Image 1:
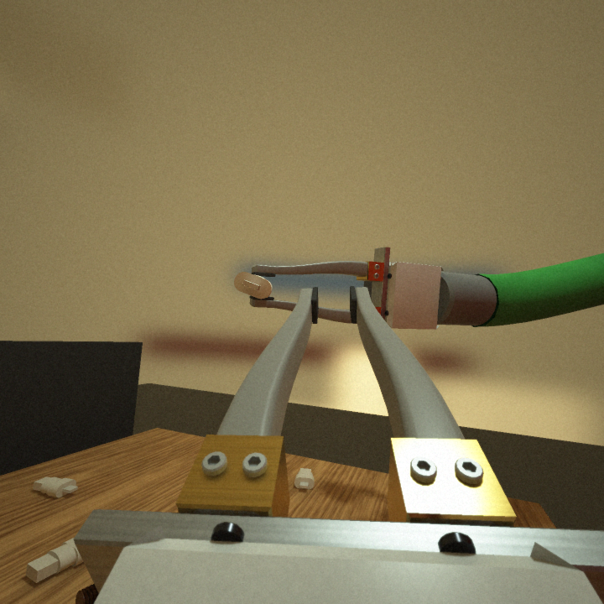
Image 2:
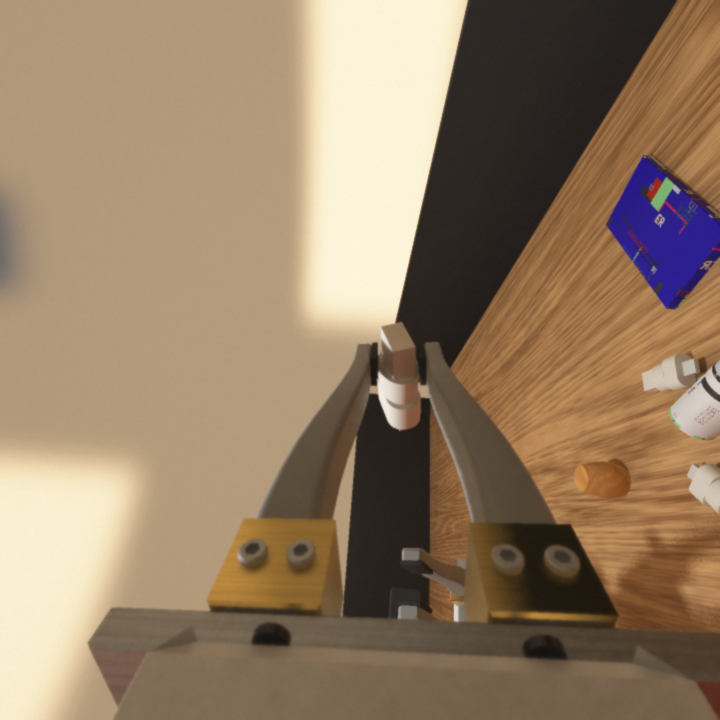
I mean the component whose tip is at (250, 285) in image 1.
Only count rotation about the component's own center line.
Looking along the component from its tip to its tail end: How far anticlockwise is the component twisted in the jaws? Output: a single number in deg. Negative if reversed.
-17
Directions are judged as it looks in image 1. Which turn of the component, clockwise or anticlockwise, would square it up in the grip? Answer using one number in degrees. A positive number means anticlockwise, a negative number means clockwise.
+17
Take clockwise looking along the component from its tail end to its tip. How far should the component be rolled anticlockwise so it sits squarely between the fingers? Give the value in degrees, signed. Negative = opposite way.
-17
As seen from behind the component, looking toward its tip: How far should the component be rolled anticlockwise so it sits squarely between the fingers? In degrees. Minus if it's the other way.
-17
